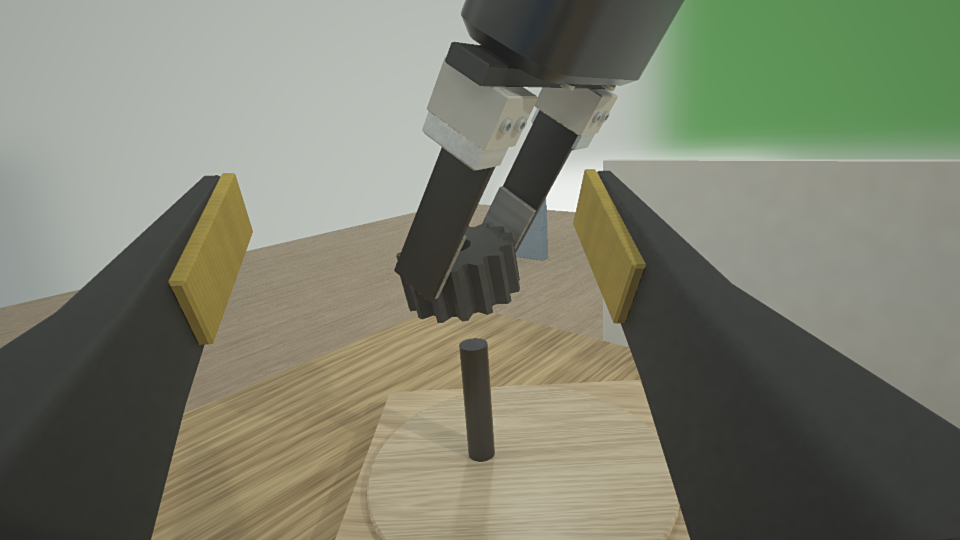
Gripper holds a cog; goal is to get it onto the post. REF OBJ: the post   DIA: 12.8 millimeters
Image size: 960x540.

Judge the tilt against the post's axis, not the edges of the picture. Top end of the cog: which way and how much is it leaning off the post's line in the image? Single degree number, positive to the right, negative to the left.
-6.9°
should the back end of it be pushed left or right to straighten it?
right
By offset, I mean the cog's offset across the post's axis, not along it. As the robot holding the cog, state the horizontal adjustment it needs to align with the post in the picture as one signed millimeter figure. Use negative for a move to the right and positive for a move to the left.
-2.3 mm
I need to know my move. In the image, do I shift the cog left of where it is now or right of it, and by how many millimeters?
Right of it, 2.3 mm
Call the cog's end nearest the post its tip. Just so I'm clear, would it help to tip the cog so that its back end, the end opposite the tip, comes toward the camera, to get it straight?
No
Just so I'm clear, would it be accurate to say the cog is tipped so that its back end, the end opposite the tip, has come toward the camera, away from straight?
Yes
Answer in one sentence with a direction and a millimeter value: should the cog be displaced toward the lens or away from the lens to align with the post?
It should be displaced 3.9 mm toward the lens.
